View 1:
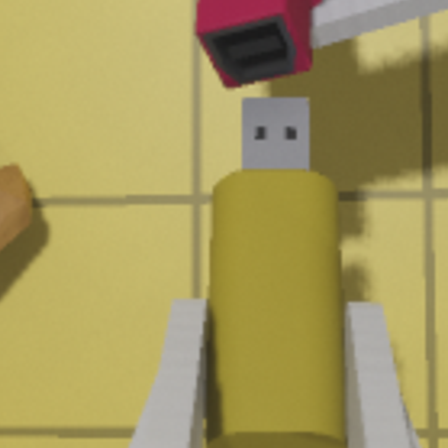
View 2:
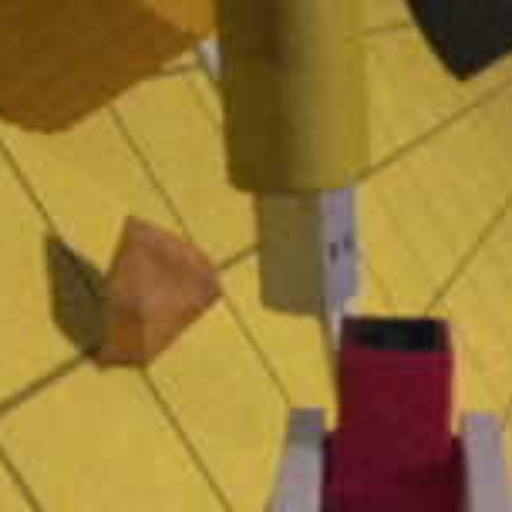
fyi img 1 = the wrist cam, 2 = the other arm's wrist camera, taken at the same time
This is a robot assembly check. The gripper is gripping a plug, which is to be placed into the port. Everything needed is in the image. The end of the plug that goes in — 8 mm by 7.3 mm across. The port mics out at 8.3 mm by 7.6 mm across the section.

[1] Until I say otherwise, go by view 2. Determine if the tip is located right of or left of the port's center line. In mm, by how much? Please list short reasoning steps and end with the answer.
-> Tip at [308, 303], port at [395, 334]
Gap along the axis ≈ 2.8 mm
Pushed straight in, it lands at [308, 331]
Its miss has a component of 87.5 px left
Scale that way ≈ 10.45 px/mm
Offset = 87.5 / 10.45 = 8.4 mm
Answer: 8.4 mm left
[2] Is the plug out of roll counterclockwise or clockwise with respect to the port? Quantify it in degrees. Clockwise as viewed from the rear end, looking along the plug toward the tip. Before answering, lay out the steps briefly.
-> Across its tip, its midline runs from [273, 300] to [343, 306]
Matched to the port, that would run from [270, 304] to [346, 302]
So it's rolled about 20° clockwise
Answer: 20° clockwise
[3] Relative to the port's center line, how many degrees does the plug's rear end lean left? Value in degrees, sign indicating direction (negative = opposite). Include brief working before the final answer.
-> Tip at [308, 303]
20 mm back along its center line: [295, 90]
If it were straight, that would be at [309, 90]
The difference has a component of 13.9 px left
At about 11.22 px/mm, that's 13.9 / 11.22 = 1.2 mm
Its rear end leans asin(1.2 / 20) = 3° that way, so its tip points right
Answer: 3
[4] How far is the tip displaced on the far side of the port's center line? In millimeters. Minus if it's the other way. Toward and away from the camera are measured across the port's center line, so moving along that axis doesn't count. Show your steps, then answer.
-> View 2: tip at [308, 303], port at [395, 334]
View 1: tip at [274, 115], port at [254, 52]
Let g be the gap along the axis, d the offset away from view 2's camera, and s the offset to the right in view 2
s ≈ -8.4 mm
In view 2 it looks 2.7 mm out along the axis: 0.94 g + 0.34 d + 0.01 s = 2.7
In view 1 it looks 2.8 mm across the axis (right is positive): -0.92 d - 0.39 s = 2.8
Solving: g = 2.8 mm, d = 0.5 mm
Answer: 0.5
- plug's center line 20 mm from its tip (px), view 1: [275, 252]
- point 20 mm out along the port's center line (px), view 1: [249, 181]
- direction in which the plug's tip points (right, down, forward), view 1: [0.00, -0.82, 0.57]
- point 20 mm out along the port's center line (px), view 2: [402, 125]
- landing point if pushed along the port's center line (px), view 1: [275, 98]
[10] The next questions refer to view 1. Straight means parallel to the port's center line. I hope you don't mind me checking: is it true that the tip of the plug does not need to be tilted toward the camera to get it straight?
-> Yes
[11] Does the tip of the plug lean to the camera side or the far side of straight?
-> It leans to the camera side, by 3°.
